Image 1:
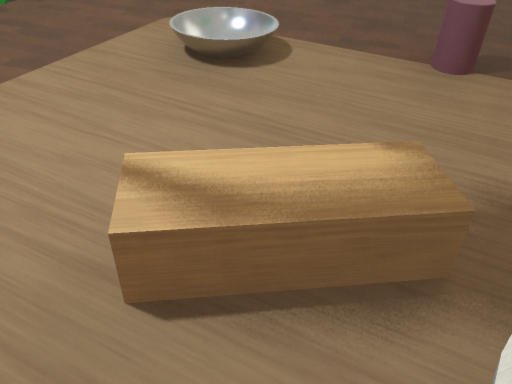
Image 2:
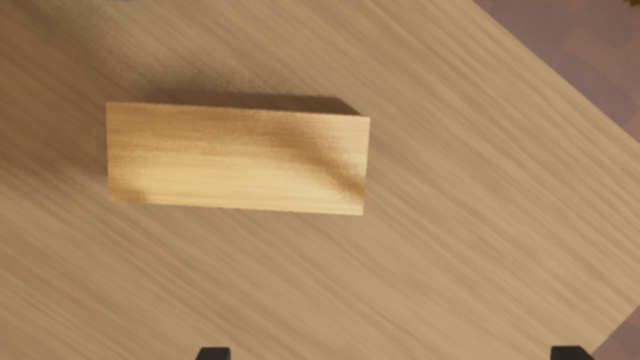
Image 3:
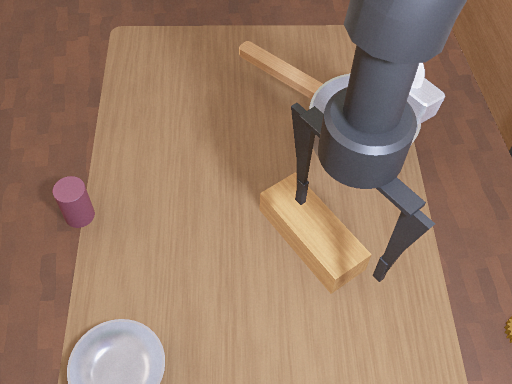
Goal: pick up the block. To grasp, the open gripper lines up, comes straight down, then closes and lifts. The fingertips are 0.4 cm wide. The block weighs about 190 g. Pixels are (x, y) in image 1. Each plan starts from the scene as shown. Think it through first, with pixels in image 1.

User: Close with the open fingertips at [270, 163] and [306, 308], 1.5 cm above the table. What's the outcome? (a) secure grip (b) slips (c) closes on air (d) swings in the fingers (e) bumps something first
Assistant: Way in: clear.
The fingers overlap it by 2.4 cm from their tips.
Width at the pads: 5.4 cm
Once gripped, the pads press on it head-on.
Weight: about 190 g
Center of mass: [284, 214], 0.2 cm horizontally from the middle of where it's gripped
The pads can hold that.
Answer: a

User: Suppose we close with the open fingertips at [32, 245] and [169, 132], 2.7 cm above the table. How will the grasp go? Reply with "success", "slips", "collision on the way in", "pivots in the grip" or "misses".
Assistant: Way in: clear.
Between the pads: nothing. They close 0.3 cm to the side of it.
Answer: misses

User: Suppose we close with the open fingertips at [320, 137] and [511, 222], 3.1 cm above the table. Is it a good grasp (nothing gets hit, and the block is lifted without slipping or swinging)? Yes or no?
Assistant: Way in: clear.
The fingers overlap it by 0.8 cm from their tips.
They meet a corner or a slope.
That's too steep for friction to hold.
Answer: No
